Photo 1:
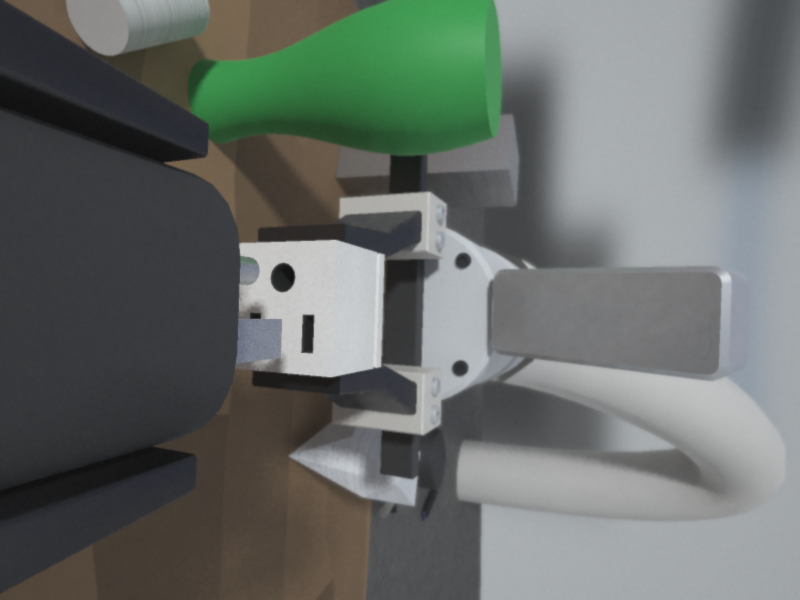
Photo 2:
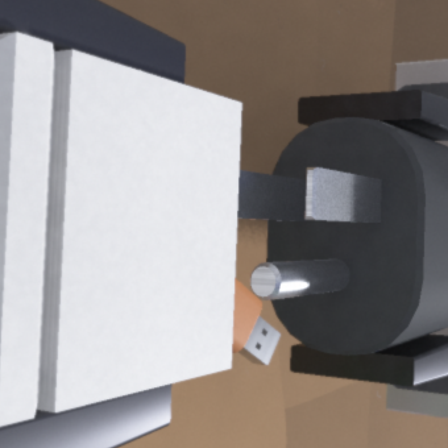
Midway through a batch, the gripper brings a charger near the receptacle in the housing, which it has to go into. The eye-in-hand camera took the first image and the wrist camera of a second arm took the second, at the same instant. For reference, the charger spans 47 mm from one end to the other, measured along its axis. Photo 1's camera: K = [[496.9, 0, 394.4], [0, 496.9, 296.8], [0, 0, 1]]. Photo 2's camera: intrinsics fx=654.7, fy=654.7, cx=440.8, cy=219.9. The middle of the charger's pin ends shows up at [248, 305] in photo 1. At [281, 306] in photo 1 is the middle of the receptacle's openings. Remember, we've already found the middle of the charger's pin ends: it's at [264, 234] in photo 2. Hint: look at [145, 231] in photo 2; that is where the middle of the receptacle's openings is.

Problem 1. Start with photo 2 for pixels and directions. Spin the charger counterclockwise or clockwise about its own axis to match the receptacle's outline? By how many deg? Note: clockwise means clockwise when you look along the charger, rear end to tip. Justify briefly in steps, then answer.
Across its tip, its midline runs from [262, 300] to [266, 168]
Matched to the receptacle, that would run from [262, 300] to [266, 168]
So it's rolled about 0°
Answer: 0°
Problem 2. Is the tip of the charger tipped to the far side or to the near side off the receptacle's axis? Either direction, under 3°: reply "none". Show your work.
Tip at [264, 234]
30 mm back along its center line: [377, 236]
If it were straight, that would be at [377, 237]
The difference has a component of 0.0 px to the near side
At about 5.34 px/mm, that's 0.0 / 5.34 = 0.0 mm
Its rear end leans asin(0.0 / 30) = 0° that way
Answer: none
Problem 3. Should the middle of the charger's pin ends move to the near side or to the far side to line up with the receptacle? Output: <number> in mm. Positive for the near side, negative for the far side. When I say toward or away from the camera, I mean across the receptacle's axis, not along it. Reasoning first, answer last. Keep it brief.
Photo 2: tip at [264, 234], receptacle at [145, 231]
Photo 1: tip at [248, 305], receptacle at [281, 306]
Let g be the gap along the axis, d the offset away from photo 2's camera, and s the offset downward in photo 2
s ≈ -0.2 mm
In photo 2 it looks 13.5 mm out along the axis: 0.72 g - 0.69 d = 13.5
In photo 1 it looks 5.4 mm out along the axis: 0.58 g + 0.81 d + 0.01 s = 5.4
Solving: g = 14.9 mm, d = -4.0 mm
Answer: -4.0
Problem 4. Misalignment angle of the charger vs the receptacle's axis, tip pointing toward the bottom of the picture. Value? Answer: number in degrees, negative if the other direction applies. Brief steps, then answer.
Tip at [264, 234]
30 mm back along its center line: [377, 236]
If it were straight, that would be at [377, 237]
The difference has a component of 1.8 px toward the top of the picture
At about 6.0 px/mm, that's 1.8 / 6.0 = 0.3 mm
Its rear end leans asin(0.3 / 30) = 1° that way, so its tip points toward the bottom of the picture
Answer: 1
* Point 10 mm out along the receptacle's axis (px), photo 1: [248, 305]
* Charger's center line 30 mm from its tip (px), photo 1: [75, 301]
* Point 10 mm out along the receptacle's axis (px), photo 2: [211, 233]
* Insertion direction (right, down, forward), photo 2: [-0.37, -0.04, -0.93]
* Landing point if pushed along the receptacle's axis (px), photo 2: [174, 231]
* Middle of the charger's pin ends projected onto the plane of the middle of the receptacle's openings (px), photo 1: [298, 308]
